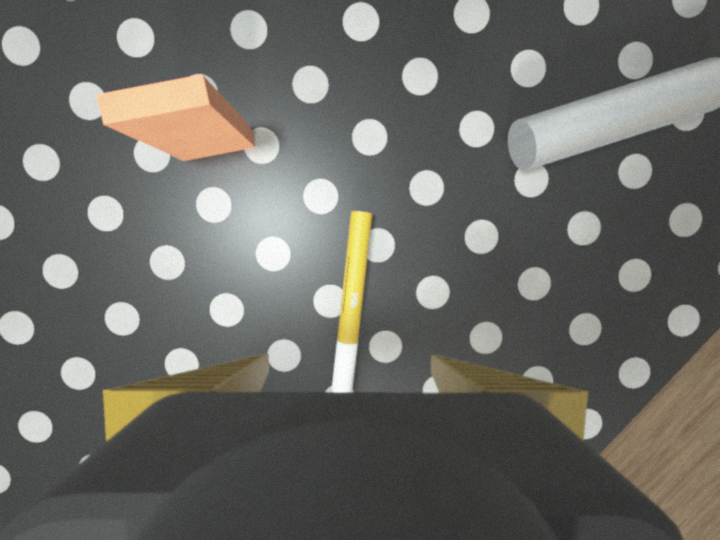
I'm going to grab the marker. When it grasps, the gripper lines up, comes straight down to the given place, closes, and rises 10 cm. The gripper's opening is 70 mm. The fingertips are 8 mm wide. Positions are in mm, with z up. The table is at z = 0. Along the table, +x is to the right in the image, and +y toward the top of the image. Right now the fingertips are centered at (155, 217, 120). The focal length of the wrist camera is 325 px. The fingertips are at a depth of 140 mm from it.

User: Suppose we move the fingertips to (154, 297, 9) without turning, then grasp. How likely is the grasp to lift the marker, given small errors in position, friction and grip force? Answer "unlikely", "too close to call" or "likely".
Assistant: unlikely

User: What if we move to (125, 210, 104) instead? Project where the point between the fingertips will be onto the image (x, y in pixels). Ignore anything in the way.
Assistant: (288, 365)

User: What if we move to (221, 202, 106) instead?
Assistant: (486, 380)
